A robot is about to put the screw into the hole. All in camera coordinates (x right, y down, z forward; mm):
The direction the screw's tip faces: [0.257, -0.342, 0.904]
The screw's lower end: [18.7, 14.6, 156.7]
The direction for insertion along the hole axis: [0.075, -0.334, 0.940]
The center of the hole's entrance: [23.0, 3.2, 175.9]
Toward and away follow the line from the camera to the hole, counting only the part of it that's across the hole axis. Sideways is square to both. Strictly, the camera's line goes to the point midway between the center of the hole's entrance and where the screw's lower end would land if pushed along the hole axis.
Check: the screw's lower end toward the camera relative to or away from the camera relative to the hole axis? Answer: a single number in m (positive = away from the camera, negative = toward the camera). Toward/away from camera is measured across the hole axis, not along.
0.004
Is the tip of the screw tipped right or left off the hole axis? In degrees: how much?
11 deg right
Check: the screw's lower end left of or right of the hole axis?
Left
